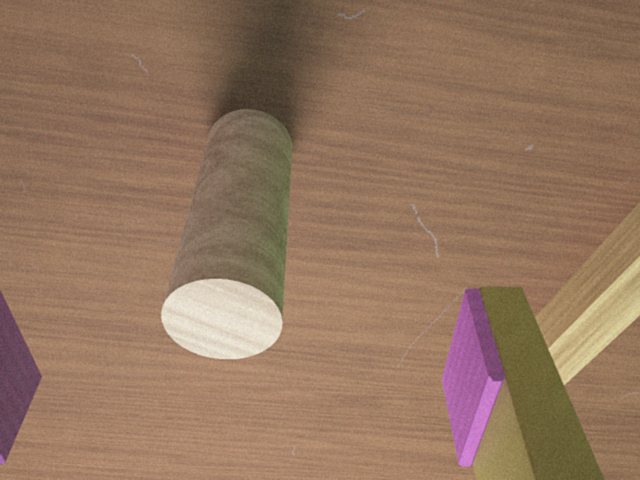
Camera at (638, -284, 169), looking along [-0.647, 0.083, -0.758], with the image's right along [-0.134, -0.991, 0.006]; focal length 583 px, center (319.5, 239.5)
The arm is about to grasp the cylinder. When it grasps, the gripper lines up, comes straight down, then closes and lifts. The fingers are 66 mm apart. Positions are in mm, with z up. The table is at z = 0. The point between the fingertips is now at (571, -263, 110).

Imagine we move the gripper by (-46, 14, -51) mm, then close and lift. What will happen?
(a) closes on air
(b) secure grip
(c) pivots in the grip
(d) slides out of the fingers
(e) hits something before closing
b
